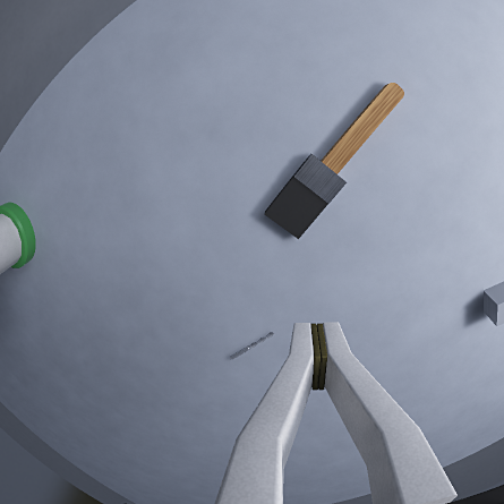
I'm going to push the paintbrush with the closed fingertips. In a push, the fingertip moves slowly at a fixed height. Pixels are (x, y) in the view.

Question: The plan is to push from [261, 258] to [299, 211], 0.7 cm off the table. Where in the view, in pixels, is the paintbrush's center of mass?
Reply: [329, 167]

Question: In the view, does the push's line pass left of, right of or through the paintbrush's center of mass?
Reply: Through it

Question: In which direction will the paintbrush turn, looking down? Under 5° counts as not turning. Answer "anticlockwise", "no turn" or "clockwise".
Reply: no turn
